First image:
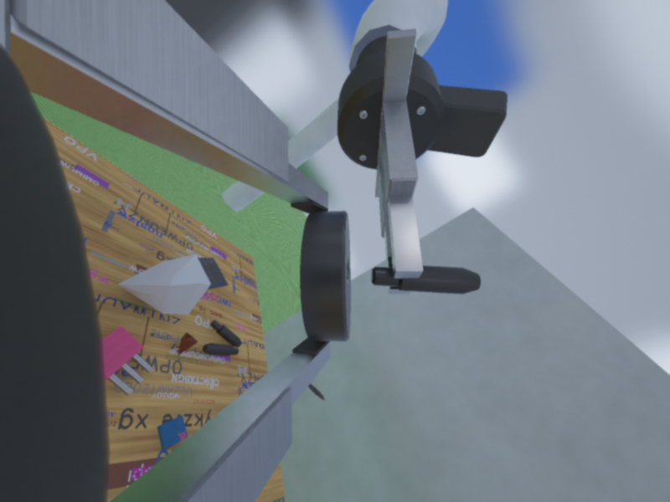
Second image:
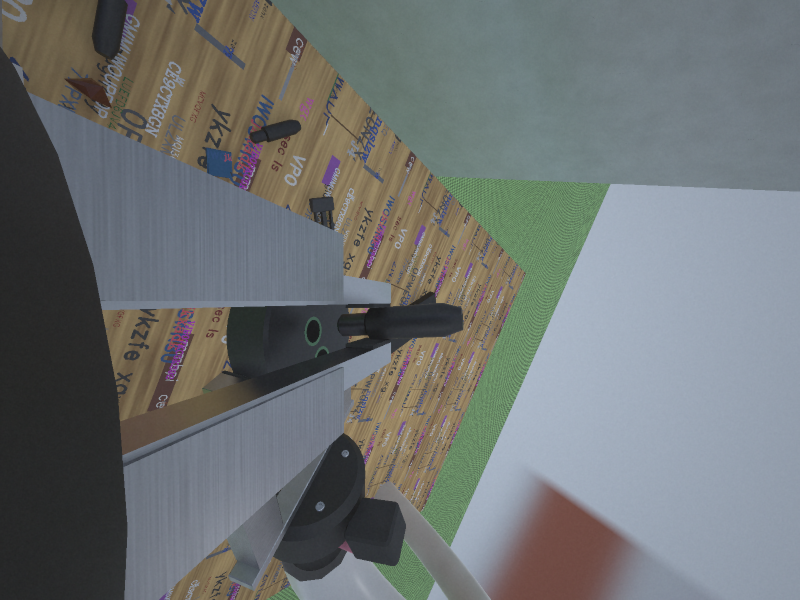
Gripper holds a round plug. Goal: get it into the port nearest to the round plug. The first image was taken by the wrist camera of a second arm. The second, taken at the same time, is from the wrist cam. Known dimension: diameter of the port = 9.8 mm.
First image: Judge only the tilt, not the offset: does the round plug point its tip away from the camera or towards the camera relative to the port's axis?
Towards

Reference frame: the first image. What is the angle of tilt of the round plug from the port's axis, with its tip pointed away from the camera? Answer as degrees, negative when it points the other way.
-3

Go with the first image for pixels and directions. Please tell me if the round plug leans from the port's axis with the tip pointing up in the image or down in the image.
Up

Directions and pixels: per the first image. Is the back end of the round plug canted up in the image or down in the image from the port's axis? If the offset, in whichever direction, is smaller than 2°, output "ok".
Down

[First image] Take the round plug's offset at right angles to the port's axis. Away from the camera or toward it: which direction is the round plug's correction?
Toward the camera.

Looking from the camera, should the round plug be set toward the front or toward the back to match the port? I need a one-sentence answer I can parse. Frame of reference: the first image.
It should be set toward the front.
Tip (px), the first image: [371, 275]
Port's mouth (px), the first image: [348, 268]
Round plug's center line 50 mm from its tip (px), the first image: [474, 281]
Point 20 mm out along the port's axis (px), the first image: [389, 267]
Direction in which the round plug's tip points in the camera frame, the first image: [-1.00, -0.05, 0.05]
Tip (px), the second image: [340, 325]
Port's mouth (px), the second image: [313, 331]
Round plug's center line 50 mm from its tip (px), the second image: [460, 318]
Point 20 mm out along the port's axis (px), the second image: [355, 332]
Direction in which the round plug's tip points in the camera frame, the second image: [-0.96, 0.07, 0.26]
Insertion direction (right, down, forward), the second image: [-0.95, 0.00, 0.30]
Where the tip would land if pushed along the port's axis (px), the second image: [317, 324]
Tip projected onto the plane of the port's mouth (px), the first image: [348, 275]

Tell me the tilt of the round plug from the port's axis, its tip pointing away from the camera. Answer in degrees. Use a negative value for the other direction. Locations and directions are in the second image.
-2
